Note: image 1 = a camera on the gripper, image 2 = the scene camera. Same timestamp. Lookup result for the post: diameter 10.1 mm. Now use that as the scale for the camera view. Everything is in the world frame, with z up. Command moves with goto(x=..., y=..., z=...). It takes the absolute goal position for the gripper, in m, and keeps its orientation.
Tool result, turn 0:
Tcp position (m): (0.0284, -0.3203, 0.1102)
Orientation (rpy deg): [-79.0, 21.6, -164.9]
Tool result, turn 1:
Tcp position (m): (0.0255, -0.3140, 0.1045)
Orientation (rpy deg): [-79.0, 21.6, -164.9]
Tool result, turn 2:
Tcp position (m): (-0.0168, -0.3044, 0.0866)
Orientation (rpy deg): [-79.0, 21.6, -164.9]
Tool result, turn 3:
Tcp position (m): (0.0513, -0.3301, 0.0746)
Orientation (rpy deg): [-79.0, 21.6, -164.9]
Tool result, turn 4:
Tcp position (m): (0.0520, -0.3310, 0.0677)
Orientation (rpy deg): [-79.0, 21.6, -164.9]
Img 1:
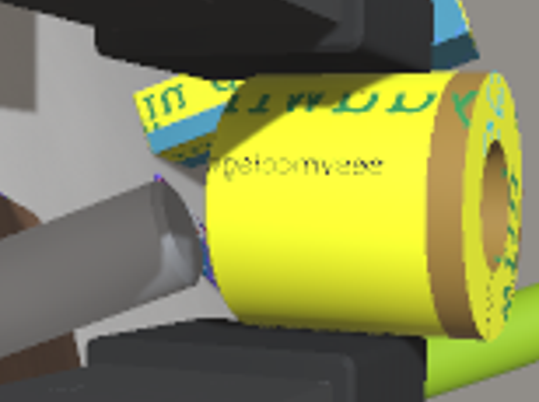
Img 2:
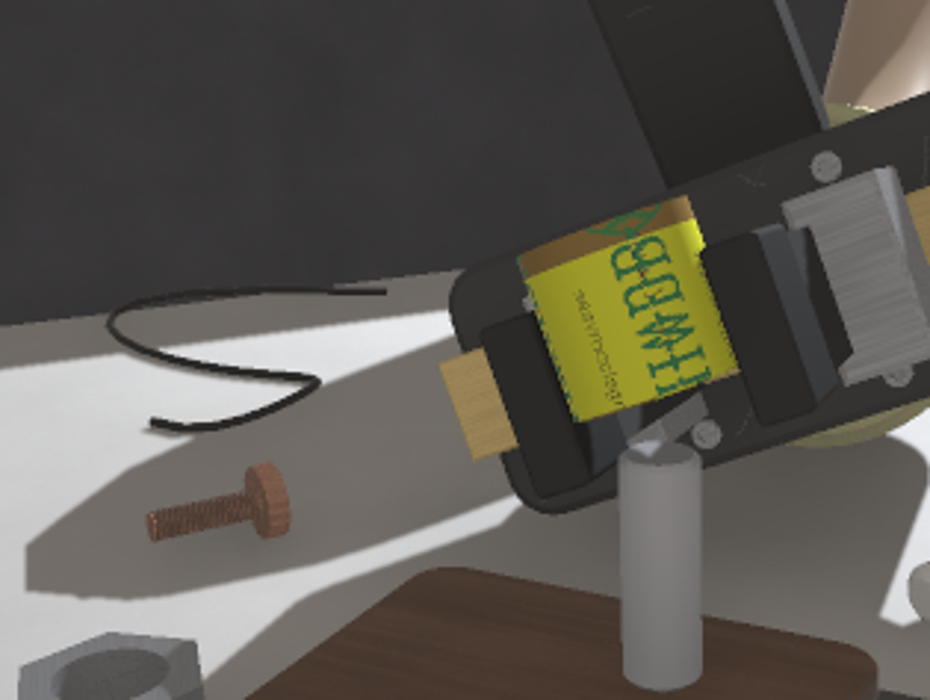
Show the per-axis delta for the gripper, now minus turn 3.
(0.0007, -0.0009, -0.0069)
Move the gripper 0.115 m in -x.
goto(x=-0.0630, y=-0.3310, z=0.0677)
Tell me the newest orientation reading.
[-79.0, 21.6, -164.9]
